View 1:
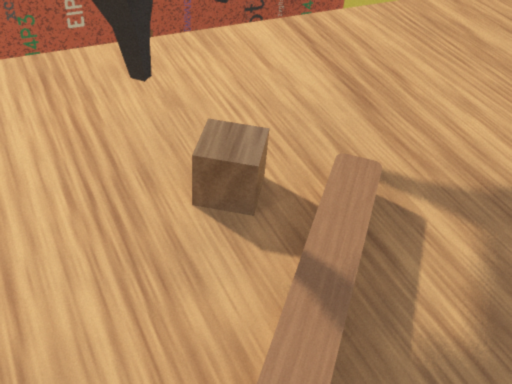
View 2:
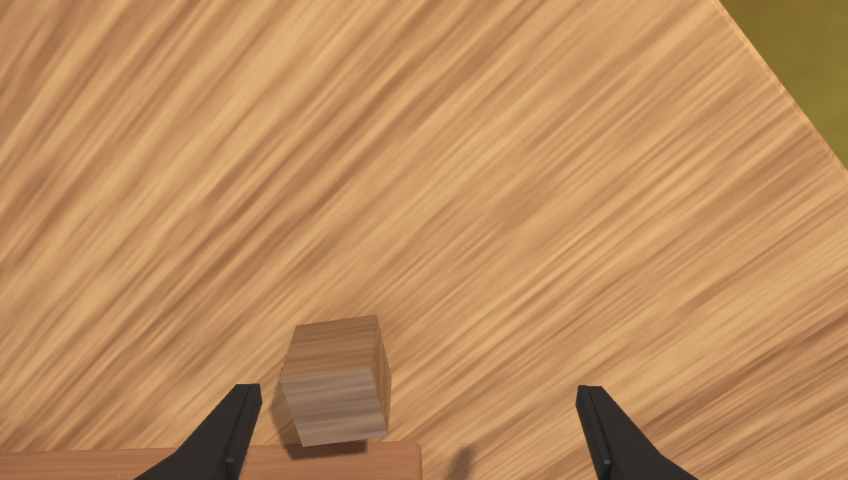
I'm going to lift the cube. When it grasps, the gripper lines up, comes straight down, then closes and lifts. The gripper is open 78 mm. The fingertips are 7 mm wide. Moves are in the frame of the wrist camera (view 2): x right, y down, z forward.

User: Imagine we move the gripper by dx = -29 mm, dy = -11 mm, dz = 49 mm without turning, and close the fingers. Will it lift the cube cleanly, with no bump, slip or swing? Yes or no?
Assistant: No
